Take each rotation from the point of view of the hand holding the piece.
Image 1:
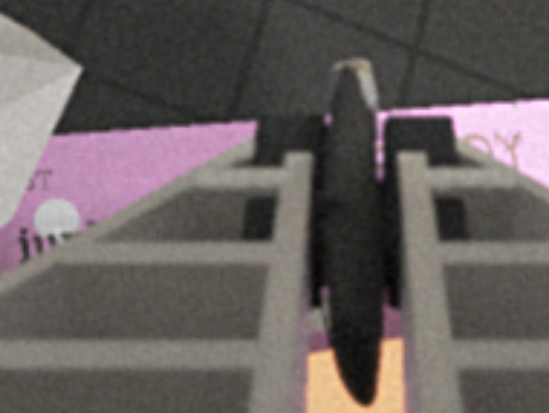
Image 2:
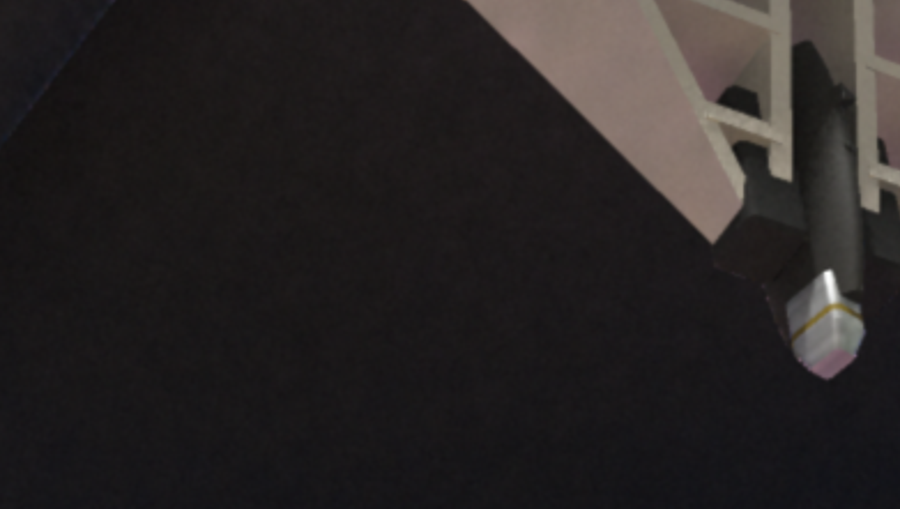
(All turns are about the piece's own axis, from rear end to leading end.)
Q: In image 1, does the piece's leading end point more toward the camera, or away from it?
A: away
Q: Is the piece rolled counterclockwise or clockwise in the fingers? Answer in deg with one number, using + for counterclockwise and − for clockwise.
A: +11.6
